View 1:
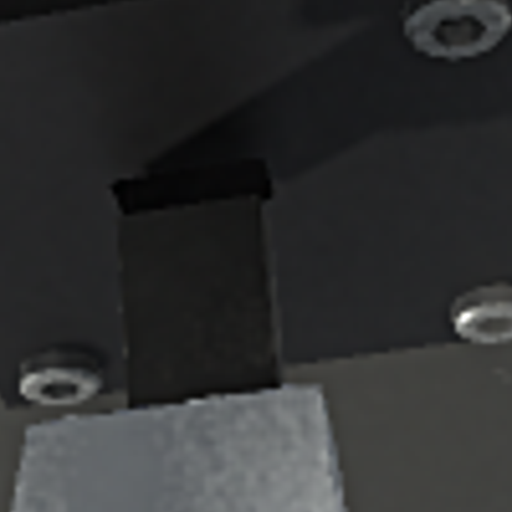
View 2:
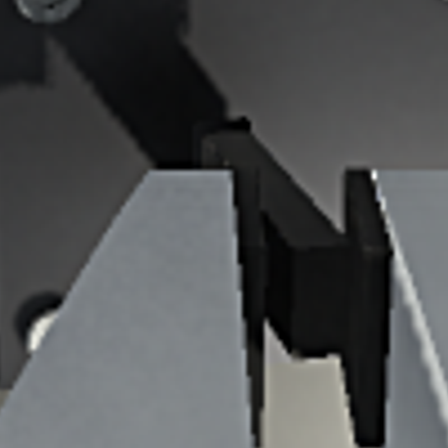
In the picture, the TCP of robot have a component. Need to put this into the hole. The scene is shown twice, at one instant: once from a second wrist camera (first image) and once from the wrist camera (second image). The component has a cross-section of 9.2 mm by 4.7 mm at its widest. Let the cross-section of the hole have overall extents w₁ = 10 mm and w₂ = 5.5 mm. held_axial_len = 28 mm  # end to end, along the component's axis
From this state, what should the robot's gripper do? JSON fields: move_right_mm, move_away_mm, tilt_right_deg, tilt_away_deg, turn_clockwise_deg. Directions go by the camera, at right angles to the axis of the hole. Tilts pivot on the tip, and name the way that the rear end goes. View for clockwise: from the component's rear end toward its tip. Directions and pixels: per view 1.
{"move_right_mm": 0.1, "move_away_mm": 0.2, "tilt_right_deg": 0, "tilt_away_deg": -1, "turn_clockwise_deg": 0}
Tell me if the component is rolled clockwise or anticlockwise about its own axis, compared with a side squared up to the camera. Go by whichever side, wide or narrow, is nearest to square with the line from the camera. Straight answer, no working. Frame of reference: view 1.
Anticlockwise
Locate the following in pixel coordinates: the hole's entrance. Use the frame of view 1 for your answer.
(193, 190)
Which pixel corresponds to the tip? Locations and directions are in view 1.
(193, 223)
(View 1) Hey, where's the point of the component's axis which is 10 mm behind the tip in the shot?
(204, 364)
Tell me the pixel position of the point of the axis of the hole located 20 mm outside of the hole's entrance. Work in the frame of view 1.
(217, 476)
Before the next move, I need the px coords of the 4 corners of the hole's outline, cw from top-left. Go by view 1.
(108, 181), (263, 156), (276, 199), (126, 223)
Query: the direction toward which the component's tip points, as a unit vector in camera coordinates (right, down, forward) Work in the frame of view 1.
[-0.07, -0.95, 0.31]
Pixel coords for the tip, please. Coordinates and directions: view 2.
(226, 181)
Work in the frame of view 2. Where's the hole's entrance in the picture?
(221, 170)
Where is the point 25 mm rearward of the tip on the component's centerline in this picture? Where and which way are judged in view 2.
(309, 286)
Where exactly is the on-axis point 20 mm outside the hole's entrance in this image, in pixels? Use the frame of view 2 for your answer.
(282, 248)
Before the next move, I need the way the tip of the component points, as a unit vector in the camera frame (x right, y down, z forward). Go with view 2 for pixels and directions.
[-0.24, -0.29, 0.93]
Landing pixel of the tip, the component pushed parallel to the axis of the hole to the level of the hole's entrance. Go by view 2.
(219, 172)
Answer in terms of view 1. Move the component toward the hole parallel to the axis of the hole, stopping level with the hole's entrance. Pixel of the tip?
(191, 188)
